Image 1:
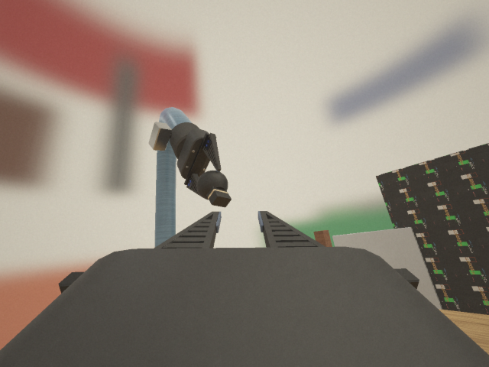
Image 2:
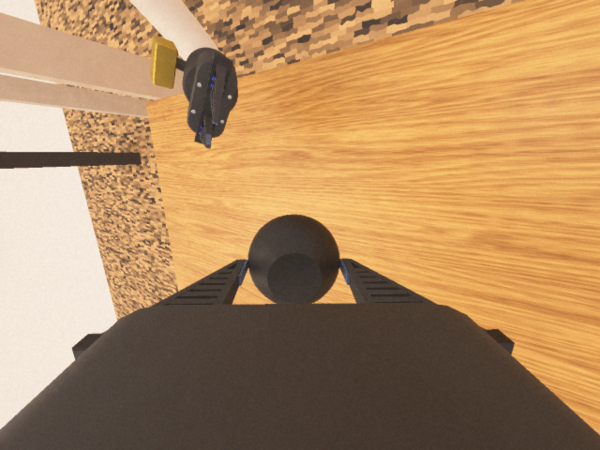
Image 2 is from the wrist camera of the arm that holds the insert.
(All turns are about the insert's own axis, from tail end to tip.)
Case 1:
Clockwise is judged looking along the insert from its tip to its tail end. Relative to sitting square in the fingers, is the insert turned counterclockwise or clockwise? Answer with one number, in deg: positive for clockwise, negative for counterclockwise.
+8
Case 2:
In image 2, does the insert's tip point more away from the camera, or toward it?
Away
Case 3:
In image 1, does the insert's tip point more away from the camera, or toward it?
Toward
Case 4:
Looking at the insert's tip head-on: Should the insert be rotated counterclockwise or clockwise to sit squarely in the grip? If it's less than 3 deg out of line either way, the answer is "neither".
Counterclockwise
